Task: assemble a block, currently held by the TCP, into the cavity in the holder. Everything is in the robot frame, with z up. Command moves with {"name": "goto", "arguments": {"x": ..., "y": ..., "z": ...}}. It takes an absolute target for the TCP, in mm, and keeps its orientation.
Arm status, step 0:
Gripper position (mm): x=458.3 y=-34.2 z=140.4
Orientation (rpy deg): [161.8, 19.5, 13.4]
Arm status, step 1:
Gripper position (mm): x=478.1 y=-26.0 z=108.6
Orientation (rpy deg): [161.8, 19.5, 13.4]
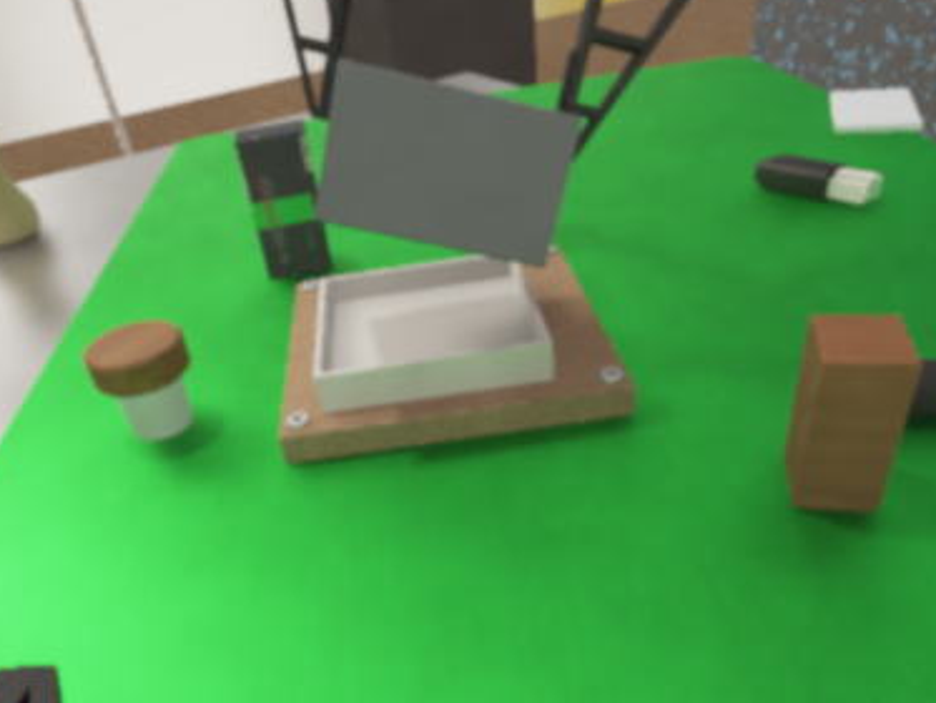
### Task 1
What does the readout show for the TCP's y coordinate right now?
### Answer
-26.0
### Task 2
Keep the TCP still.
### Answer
{"name": "goto", "arguments": {"x": 478.1, "y": -26.0, "z": 108.6}}
